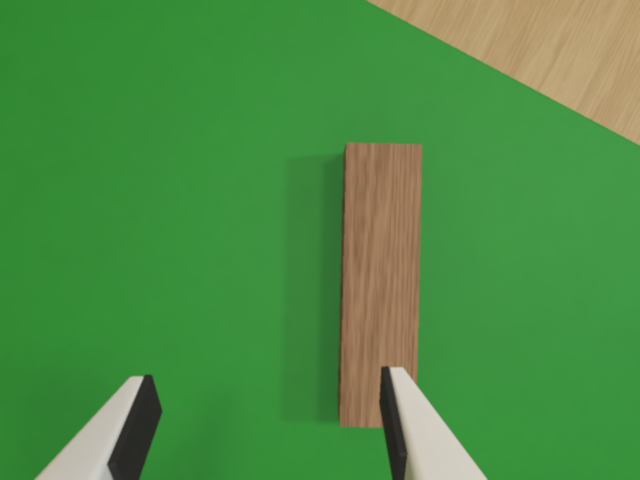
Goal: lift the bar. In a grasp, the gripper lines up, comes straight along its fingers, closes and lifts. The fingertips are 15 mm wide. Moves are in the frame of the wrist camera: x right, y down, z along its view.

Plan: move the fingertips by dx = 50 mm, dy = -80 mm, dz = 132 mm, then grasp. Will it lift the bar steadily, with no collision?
Yes.
